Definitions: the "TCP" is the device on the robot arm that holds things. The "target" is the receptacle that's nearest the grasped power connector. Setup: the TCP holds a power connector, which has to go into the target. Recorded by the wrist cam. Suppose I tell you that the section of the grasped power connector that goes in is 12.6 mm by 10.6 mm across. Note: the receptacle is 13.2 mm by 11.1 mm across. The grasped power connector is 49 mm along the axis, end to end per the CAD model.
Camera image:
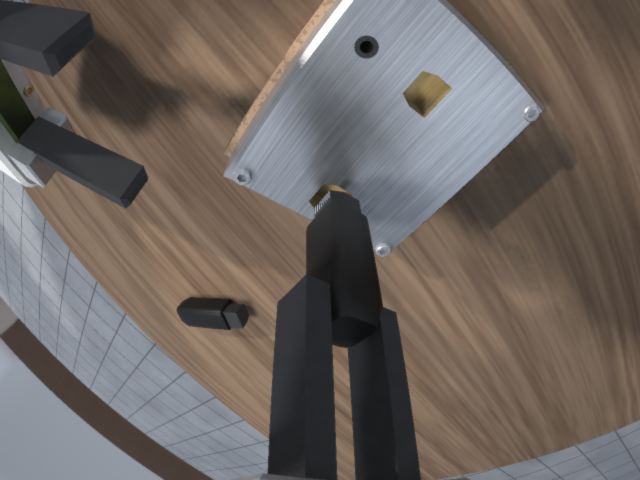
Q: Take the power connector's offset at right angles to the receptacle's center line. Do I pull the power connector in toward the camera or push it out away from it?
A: Push it out away from the camera, 2.6 mm.
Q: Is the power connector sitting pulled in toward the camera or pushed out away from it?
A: Pulled in toward the camera, 2.6 mm.
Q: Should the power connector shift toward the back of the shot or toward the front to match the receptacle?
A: Toward the back
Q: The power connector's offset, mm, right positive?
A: 2.0 mm
